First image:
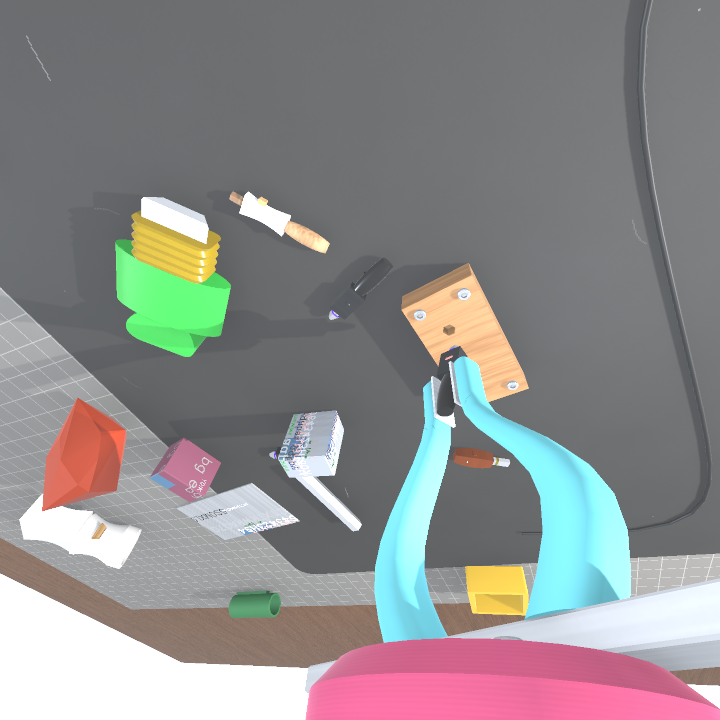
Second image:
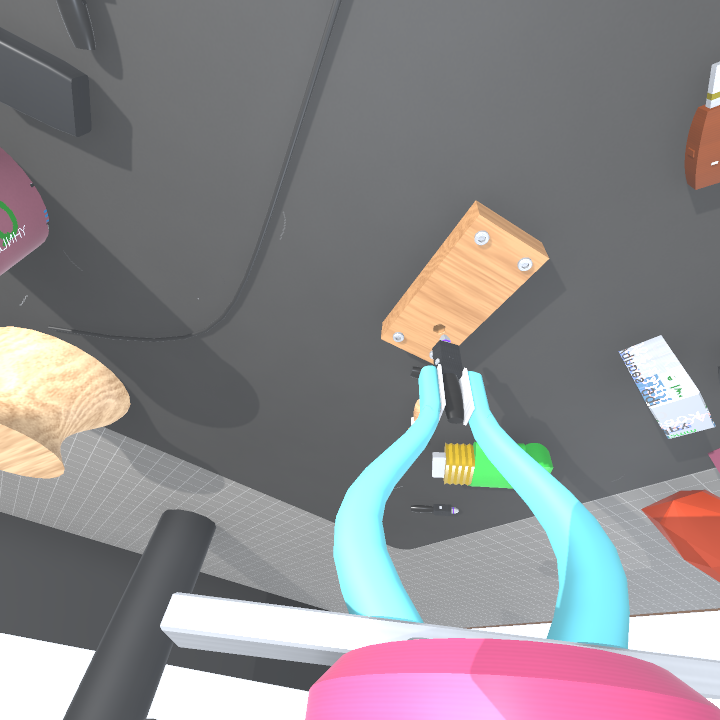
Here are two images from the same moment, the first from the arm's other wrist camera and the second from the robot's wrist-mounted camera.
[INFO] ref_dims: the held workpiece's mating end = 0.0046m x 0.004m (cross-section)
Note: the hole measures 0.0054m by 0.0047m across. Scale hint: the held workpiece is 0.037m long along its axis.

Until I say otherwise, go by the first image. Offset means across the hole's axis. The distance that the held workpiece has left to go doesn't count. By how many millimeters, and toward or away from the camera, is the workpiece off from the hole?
3.0 mm away from the camera.

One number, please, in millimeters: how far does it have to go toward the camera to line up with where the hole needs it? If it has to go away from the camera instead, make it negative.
+3.0 mm

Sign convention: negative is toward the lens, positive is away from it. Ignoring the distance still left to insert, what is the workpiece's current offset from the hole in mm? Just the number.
3.0

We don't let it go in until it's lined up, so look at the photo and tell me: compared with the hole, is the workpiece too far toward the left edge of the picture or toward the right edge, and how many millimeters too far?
Toward the right edge, 1.7 mm

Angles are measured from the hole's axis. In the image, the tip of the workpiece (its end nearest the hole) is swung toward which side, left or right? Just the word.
right
